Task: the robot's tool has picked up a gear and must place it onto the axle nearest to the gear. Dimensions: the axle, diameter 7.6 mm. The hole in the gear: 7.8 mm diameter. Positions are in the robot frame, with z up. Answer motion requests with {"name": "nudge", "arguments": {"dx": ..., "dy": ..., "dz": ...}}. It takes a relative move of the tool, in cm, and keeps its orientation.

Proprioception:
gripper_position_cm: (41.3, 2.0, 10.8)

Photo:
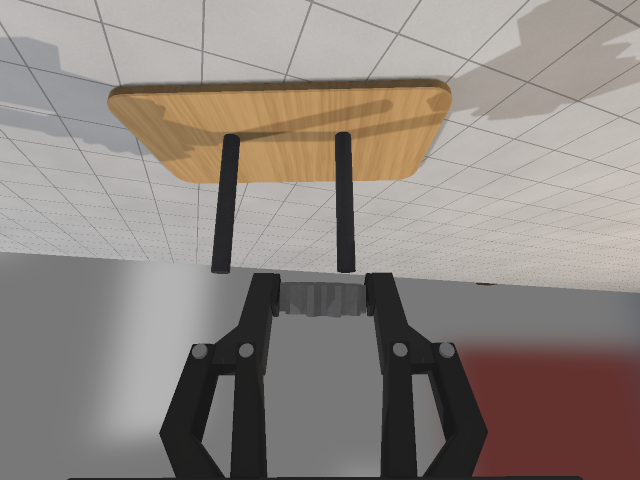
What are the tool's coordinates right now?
(41.3, 2.0, 10.8)

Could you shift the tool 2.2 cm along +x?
{"name": "nudge", "arguments": {"dx": 2.2, "dy": 0.0, "dz": 0.0}}
